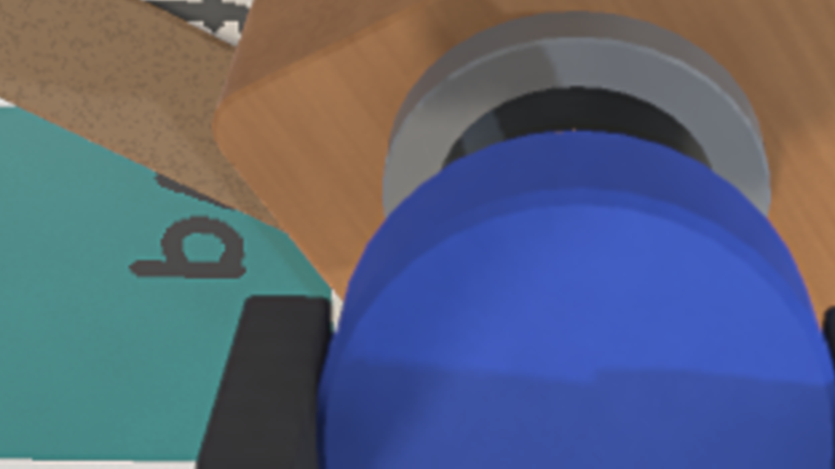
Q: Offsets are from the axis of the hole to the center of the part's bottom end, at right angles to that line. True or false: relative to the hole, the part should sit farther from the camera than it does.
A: True
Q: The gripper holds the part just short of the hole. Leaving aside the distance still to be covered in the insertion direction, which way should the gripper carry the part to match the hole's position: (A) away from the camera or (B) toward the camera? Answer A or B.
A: A
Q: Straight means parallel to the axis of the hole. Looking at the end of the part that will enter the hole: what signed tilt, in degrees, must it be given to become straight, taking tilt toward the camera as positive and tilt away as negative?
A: 15°
